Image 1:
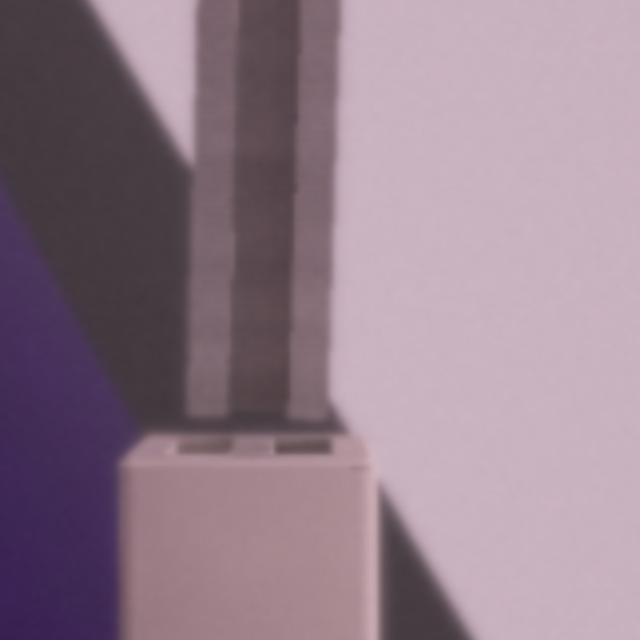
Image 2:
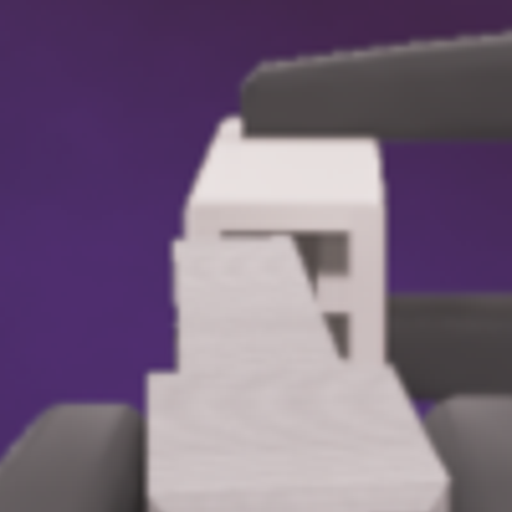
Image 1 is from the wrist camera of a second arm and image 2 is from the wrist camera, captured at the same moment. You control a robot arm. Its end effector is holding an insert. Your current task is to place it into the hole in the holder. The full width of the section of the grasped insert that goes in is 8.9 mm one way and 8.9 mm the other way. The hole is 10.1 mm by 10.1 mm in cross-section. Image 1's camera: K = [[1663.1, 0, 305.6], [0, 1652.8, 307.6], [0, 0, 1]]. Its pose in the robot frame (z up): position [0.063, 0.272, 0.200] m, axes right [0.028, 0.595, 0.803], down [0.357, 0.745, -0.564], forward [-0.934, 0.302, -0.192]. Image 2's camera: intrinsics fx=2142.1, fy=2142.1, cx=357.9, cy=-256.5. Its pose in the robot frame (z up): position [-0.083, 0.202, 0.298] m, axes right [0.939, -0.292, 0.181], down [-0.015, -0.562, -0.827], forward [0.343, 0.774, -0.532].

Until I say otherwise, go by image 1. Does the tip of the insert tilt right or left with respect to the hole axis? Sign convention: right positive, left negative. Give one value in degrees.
-2
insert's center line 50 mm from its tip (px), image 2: (266, 467)
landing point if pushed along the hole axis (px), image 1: (258, 439)
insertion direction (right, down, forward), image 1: [0.00, 1.00, 0.02]
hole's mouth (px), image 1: (251, 446)
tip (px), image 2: (232, 296)
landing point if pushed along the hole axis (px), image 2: (234, 290)

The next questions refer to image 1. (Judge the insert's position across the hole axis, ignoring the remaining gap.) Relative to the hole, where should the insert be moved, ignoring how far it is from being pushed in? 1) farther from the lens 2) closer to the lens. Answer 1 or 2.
2

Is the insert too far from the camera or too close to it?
Too far from the camera, by 4 mm.

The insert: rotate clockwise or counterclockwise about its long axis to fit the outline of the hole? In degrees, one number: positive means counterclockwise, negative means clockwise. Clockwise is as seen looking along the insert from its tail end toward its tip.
-1
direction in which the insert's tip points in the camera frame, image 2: [-0.09, 0.07, 0.99]
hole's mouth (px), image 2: (285, 295)
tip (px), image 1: (258, 406)
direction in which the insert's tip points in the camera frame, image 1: [-0.03, 0.99, 0.11]

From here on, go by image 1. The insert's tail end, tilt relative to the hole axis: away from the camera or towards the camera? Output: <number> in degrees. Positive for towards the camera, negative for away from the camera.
5

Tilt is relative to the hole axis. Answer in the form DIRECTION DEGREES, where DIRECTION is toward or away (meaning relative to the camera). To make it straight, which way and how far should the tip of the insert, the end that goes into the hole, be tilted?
toward 5
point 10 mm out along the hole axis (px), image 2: (281, 324)
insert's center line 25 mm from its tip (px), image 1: (269, 21)

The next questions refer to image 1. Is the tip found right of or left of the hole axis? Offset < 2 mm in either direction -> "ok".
ok
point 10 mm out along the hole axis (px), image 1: (251, 288)
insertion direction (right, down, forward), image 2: [-0.01, 0.04, 1.00]

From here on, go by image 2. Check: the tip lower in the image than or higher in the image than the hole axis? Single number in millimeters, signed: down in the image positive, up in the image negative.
0

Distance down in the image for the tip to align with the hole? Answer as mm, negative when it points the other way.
0

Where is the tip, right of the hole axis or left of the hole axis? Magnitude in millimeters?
left, 4 mm

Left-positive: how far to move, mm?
-4 mm
